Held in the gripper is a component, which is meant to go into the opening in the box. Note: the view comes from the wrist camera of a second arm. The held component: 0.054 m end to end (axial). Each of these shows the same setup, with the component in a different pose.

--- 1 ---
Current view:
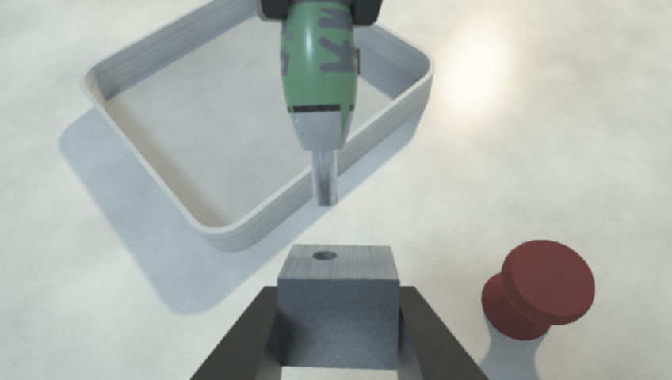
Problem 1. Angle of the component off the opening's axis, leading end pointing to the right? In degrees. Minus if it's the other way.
3

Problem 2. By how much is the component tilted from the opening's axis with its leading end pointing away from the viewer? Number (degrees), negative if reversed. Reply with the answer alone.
0

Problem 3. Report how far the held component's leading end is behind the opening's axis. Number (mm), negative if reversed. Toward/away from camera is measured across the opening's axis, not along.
-2

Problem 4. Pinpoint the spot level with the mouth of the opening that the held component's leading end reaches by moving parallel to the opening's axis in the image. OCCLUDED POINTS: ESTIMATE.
[325, 258]

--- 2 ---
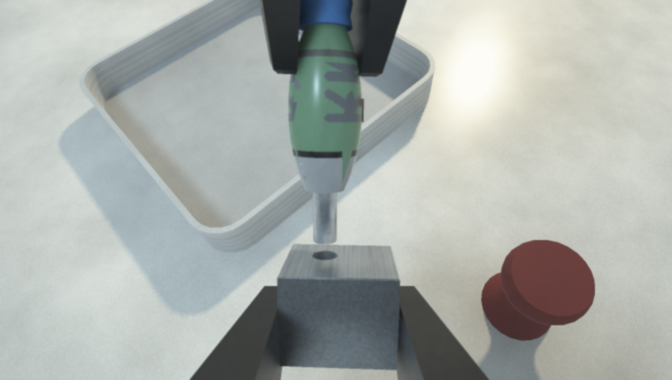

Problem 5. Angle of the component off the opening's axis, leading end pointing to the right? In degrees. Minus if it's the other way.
0

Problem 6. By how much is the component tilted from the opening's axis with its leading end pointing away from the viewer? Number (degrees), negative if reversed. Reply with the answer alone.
0

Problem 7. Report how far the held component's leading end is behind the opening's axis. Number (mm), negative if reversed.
0

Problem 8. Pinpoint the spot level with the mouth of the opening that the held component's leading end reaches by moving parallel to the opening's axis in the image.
[324, 255]

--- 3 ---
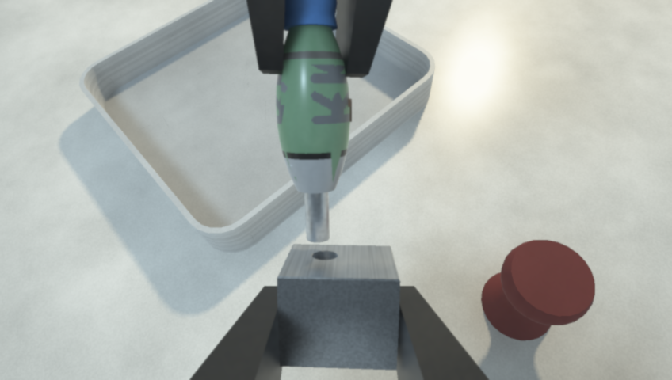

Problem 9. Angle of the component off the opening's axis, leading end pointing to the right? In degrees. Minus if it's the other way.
2

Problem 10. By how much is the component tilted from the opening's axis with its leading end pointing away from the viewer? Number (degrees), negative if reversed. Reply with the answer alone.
2

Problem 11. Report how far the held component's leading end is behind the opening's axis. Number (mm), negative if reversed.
1

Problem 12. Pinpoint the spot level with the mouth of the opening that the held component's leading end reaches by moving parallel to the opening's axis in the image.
[318, 252]

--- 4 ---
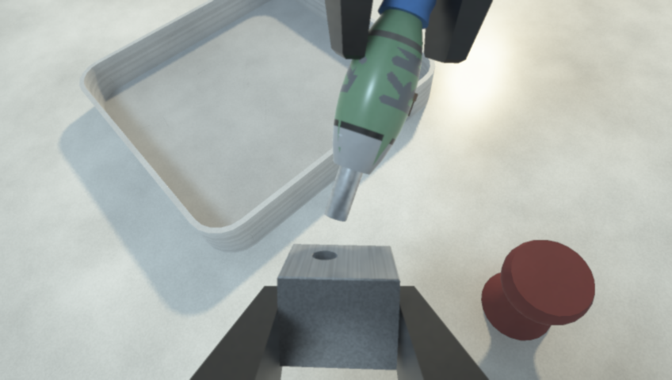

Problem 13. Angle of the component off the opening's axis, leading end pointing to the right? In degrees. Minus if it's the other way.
-18

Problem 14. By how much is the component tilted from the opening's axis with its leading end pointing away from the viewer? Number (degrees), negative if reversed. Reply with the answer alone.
-2

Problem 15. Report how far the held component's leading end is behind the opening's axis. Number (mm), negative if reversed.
1

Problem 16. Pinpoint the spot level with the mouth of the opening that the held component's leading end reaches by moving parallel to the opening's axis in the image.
[335, 252]

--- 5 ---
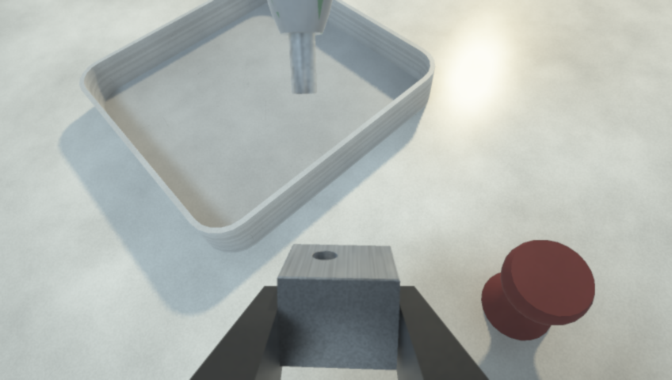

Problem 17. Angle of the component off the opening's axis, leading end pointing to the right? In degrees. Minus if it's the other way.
2

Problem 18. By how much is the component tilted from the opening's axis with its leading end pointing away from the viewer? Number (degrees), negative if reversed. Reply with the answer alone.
6

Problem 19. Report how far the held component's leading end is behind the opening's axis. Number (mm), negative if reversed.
2

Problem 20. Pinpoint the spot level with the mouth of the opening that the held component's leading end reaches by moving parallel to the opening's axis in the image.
[305, 252]

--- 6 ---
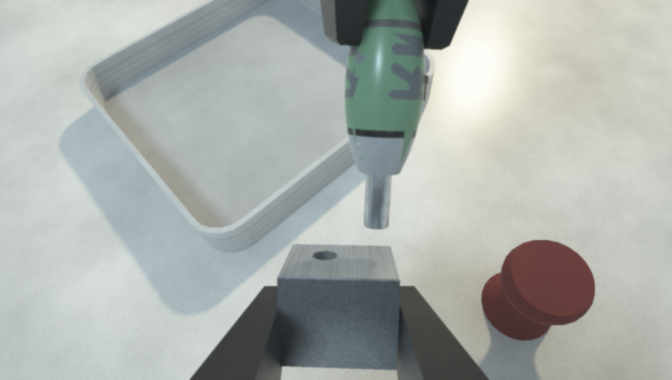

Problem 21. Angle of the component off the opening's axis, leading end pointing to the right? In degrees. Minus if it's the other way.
-2

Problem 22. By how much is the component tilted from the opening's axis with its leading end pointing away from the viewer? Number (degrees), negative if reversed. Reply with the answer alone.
2

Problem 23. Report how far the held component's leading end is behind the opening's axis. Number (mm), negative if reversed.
-3

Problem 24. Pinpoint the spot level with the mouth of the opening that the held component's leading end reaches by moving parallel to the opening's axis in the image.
[374, 261]

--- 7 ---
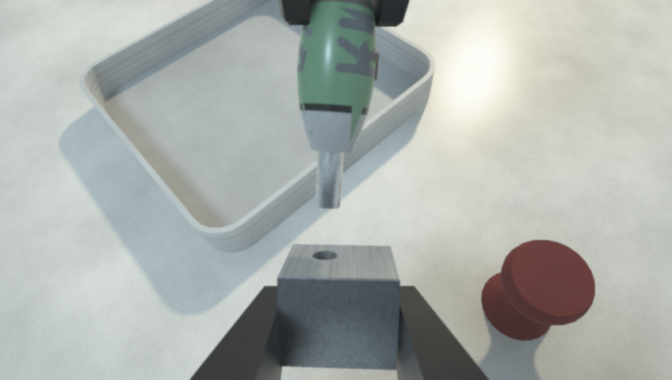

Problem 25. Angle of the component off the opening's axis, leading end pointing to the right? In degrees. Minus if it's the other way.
-4

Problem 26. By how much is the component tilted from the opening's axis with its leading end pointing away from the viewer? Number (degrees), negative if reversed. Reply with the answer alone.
-2

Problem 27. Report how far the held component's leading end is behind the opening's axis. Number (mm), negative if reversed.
-3

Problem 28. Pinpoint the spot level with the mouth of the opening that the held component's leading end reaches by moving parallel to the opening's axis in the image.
[327, 261]
